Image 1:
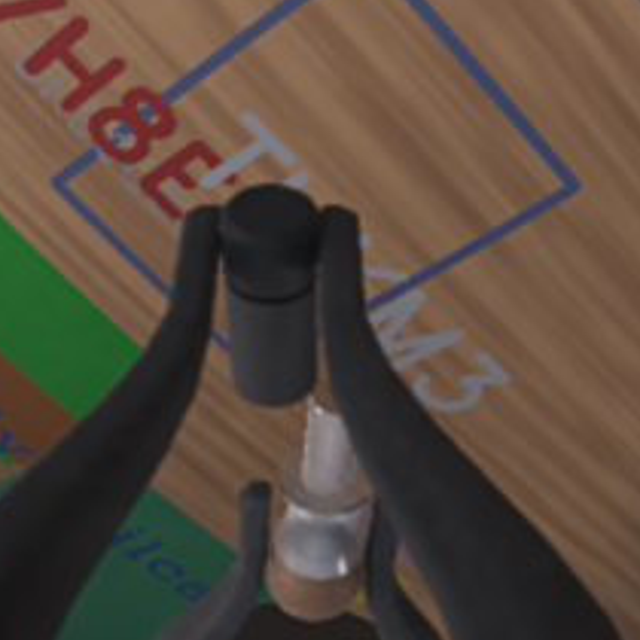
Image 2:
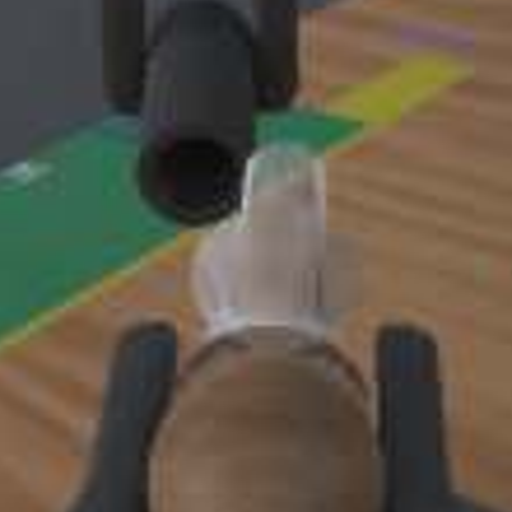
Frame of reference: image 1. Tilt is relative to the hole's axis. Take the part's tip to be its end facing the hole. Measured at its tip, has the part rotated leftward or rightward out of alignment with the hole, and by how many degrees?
Rightward, 3°
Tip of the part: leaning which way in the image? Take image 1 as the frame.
Right
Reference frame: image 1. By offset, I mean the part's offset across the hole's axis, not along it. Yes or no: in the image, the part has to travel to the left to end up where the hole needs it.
Yes
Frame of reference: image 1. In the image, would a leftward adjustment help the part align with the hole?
Yes
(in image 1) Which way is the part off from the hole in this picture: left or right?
right
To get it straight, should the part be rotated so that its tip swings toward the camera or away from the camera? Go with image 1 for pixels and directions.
Toward the camera
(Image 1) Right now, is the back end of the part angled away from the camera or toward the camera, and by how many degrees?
Toward the camera, 2 degrees
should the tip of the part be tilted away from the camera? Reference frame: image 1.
no
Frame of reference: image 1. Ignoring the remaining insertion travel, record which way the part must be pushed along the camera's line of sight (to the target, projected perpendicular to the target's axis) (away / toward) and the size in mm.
Away, 1 mm
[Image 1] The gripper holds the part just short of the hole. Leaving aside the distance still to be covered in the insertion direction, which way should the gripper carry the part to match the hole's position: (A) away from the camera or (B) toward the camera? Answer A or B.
A
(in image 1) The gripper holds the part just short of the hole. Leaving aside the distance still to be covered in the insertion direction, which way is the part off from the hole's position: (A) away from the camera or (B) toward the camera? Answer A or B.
B
